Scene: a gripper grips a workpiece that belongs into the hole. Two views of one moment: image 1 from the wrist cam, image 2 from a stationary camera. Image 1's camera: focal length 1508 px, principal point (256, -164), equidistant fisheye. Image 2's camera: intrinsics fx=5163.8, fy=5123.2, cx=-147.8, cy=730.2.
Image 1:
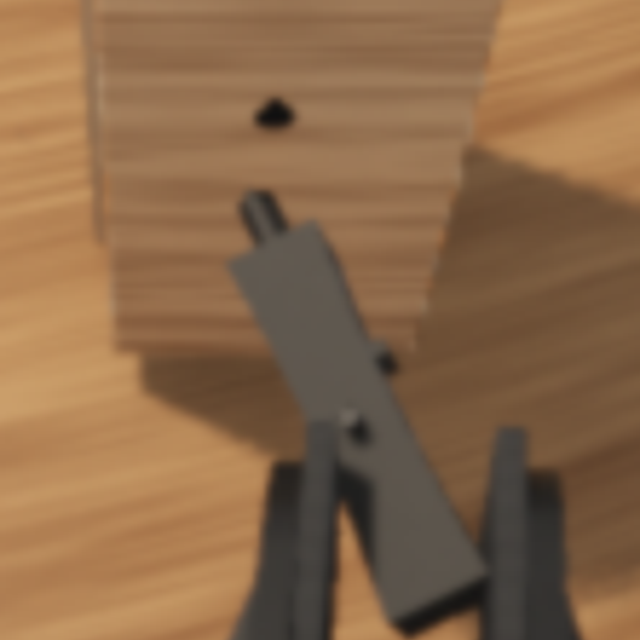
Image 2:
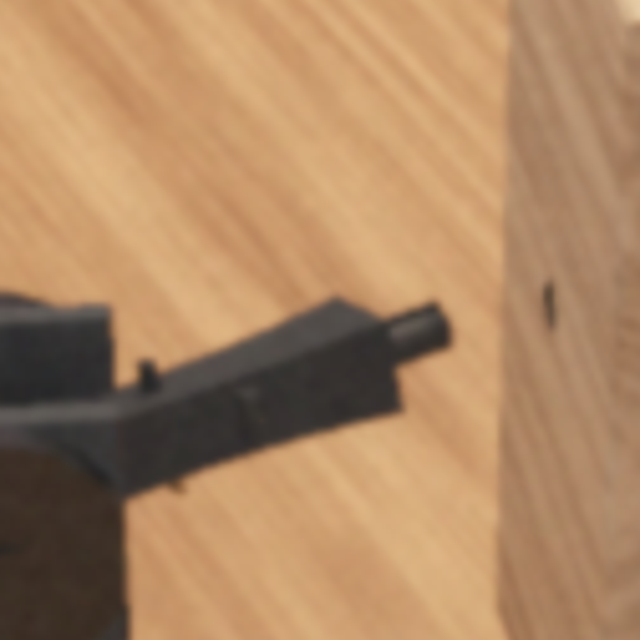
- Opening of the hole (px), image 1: (274, 116)
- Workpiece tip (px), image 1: (255, 202)
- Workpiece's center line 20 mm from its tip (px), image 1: (342, 387)
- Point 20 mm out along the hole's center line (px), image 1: (288, 304)
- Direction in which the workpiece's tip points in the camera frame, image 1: [-0.35, -0.62, 0.70]
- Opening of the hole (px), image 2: (550, 306)
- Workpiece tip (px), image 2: (443, 327)
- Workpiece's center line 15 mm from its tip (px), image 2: (274, 388)
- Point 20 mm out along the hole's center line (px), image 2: (295, 342)
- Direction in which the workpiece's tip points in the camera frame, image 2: [0.90, -0.33, 0.28]
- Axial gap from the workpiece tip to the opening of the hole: 8 mm
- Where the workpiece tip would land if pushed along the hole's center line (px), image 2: (543, 313)
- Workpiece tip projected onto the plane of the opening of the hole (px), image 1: (251, 132)

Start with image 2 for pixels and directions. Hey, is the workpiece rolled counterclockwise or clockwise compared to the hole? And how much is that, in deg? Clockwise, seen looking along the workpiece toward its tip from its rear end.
Can't tell exactly from this view: somewhere between 12° counterclockwise and 45° counterclockwise. A closer look or another angle would help.

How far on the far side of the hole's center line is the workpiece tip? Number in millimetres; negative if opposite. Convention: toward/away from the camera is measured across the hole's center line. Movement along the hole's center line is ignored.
+3

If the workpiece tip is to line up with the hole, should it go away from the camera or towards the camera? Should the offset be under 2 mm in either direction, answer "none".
Towards

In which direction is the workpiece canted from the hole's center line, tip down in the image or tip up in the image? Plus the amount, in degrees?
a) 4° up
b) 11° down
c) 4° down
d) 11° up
d

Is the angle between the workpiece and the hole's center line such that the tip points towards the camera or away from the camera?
Away

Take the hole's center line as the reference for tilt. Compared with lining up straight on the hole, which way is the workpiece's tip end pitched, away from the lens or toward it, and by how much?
Away from the lens, 14°

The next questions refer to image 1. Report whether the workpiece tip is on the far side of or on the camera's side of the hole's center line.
Far side

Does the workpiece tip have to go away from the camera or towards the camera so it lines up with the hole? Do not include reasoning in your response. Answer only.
Towards
